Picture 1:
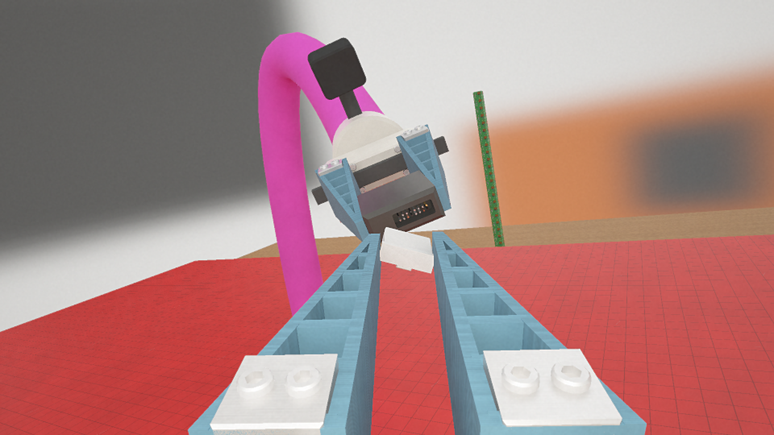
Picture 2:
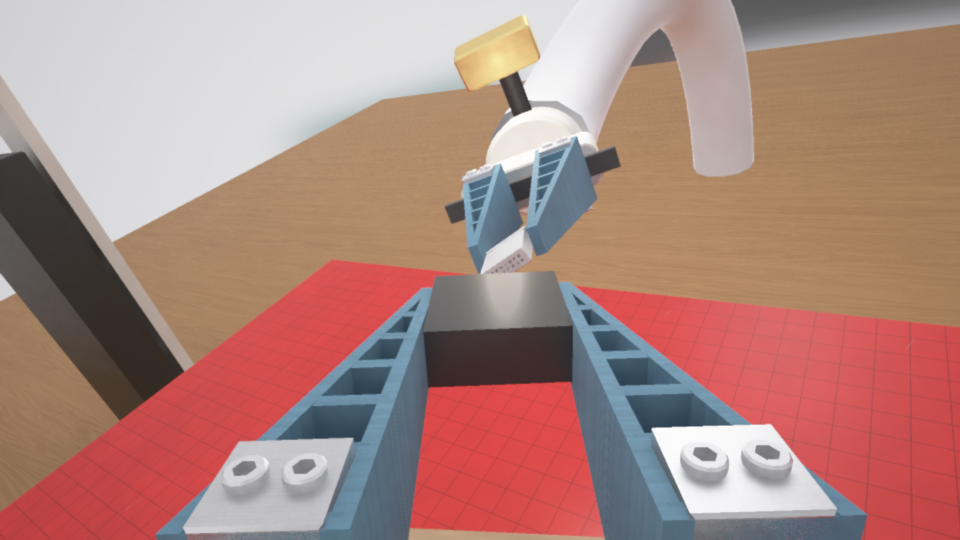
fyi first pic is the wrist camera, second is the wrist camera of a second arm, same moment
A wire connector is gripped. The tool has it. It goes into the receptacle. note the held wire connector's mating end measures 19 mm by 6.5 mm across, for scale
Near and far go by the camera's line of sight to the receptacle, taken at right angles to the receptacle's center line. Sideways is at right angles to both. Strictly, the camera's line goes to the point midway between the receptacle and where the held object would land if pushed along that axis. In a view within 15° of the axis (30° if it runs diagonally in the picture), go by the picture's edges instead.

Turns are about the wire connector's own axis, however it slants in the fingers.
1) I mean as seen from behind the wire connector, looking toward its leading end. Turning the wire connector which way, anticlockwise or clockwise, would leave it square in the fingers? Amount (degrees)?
17.1° anticlockwise
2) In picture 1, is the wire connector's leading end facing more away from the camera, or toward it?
away
